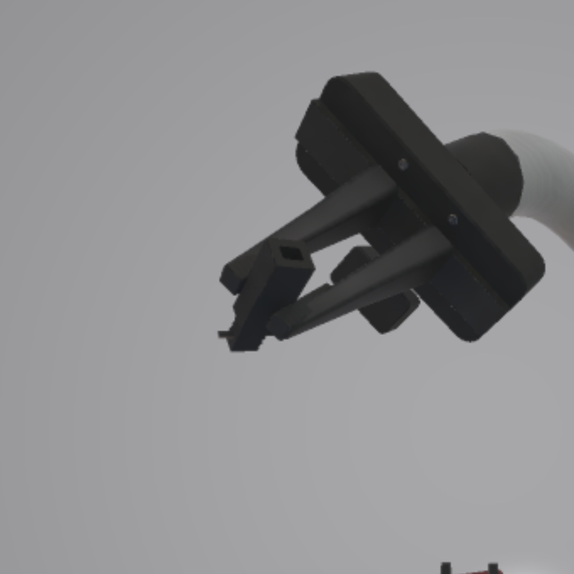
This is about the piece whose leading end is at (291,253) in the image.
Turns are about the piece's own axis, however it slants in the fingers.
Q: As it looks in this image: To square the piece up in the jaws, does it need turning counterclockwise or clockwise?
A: Counterclockwise

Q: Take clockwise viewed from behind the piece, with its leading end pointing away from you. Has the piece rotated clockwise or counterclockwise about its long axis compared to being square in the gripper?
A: Counterclockwise

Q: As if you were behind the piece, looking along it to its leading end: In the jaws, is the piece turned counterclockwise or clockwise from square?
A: Counterclockwise
